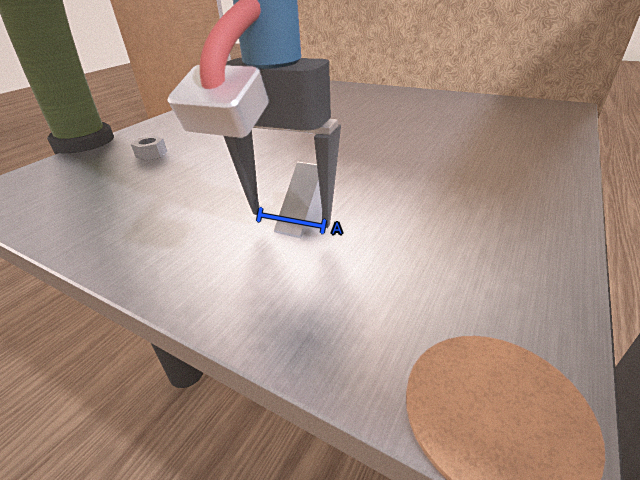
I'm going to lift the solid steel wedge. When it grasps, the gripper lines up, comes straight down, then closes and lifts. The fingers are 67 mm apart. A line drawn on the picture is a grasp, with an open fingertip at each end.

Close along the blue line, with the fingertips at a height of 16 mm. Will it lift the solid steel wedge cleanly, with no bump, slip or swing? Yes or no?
No
